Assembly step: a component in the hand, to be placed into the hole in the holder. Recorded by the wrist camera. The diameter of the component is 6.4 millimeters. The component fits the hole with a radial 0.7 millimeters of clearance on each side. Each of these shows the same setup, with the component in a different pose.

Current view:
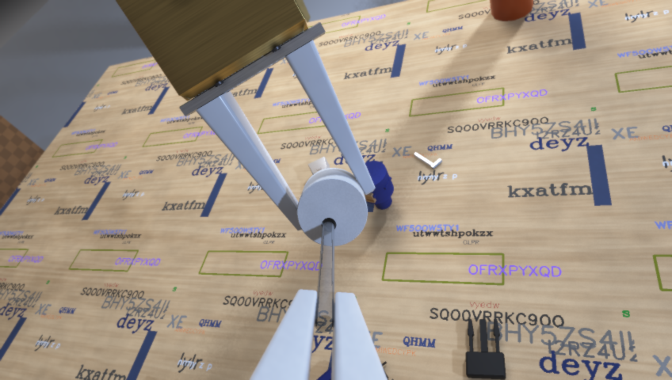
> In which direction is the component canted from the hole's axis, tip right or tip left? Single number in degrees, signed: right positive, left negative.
-1

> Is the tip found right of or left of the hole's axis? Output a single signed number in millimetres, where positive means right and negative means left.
-0.2

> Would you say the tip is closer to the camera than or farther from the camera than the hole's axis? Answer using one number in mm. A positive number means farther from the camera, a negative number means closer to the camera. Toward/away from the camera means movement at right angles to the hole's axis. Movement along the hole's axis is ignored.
1.4

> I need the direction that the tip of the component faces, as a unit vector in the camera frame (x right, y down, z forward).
[0.00, -0.25, 0.97]

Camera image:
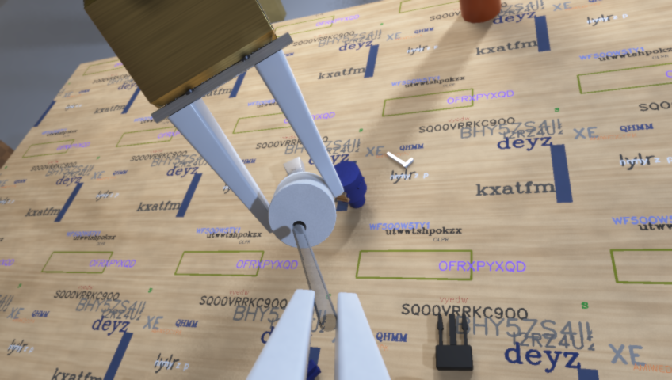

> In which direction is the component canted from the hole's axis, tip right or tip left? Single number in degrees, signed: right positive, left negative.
-8

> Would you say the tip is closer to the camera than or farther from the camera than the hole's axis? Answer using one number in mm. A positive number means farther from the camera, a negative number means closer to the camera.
-1.7

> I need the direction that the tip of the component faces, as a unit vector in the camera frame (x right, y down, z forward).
[-0.18, -0.23, 0.96]
